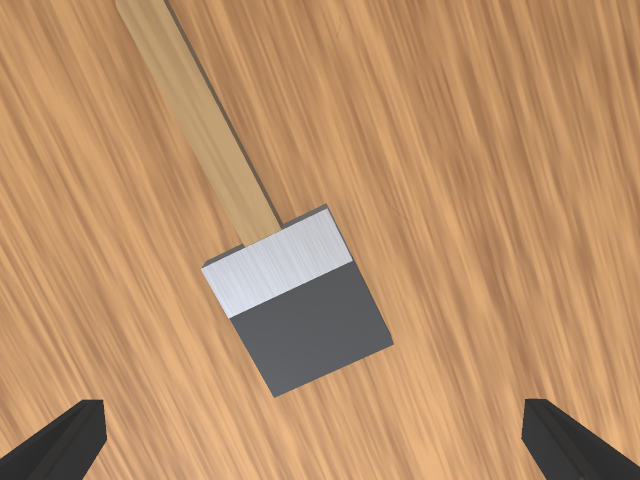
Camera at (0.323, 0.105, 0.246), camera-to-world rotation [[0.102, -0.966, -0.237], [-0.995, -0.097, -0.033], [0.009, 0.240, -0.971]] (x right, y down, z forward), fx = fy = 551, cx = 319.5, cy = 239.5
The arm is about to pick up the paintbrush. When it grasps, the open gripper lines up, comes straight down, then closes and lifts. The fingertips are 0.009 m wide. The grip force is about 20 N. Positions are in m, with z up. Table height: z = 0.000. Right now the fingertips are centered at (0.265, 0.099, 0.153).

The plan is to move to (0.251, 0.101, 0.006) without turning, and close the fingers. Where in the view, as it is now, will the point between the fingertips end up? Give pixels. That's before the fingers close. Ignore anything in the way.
(307, 267)

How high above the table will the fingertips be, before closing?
0.006 m

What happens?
A finger hits the paintbrush on the way in.
